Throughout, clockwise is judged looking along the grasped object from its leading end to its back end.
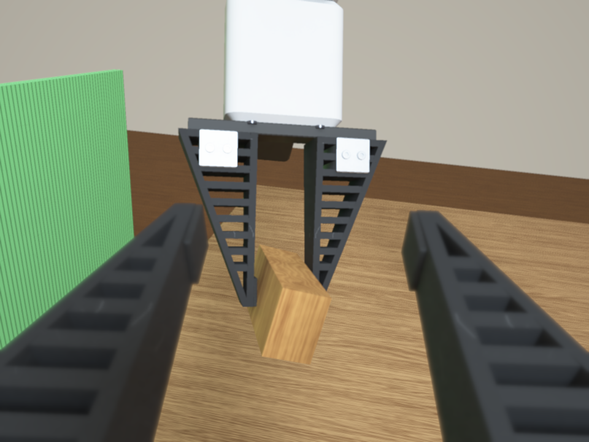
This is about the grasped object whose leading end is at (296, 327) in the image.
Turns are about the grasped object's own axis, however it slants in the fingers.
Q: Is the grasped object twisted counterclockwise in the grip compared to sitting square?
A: no
